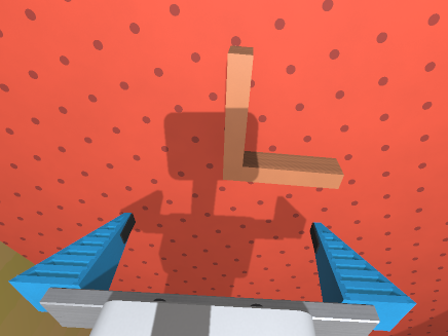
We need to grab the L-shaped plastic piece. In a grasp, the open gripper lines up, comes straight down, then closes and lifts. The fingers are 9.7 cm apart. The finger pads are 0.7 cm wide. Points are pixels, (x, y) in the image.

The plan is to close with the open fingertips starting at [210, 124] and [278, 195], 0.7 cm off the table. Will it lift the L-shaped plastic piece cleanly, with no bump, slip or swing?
No.
